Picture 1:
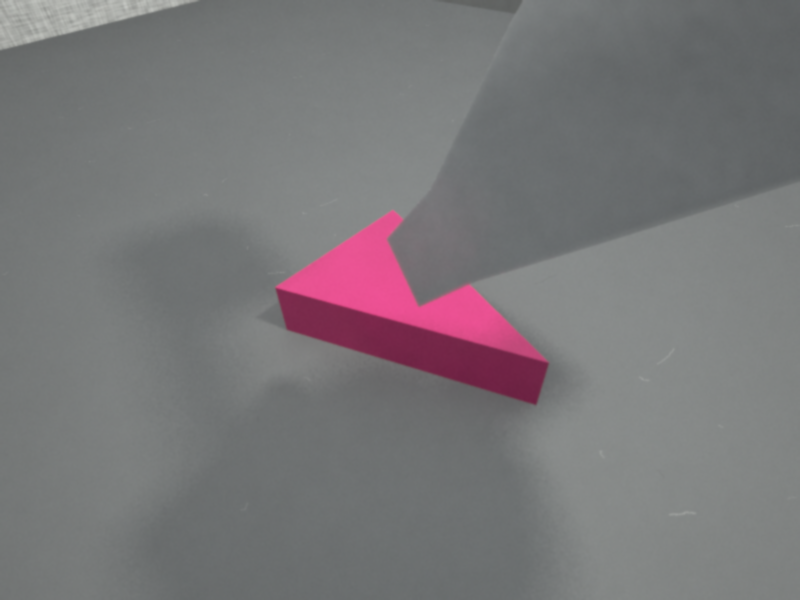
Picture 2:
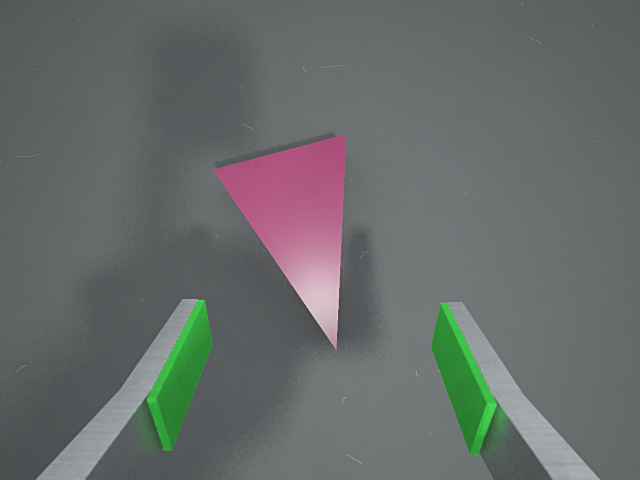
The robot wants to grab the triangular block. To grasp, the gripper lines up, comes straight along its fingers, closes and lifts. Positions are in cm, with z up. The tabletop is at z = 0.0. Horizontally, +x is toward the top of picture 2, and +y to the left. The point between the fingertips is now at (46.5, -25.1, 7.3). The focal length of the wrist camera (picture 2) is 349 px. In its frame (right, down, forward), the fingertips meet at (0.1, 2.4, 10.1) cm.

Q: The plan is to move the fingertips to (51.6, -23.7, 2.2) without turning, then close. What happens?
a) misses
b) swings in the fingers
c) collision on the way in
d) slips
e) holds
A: d
